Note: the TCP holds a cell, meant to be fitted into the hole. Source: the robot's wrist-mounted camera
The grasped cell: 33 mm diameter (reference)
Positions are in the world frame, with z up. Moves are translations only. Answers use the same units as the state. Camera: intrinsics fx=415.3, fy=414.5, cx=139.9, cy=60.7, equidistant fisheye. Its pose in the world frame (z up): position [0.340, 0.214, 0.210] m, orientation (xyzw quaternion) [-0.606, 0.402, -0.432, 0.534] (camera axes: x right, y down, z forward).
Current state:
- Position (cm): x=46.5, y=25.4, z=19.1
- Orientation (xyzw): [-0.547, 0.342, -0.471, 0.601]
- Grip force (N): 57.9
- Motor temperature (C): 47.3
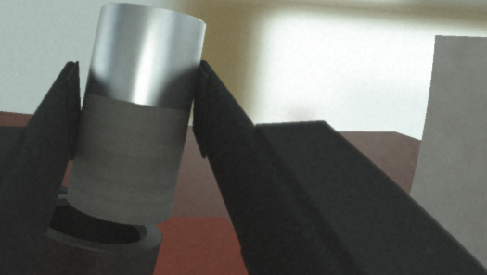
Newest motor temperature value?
47.3 C

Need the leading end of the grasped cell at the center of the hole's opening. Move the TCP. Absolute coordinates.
x=46.4, y=26.3, z=18.5
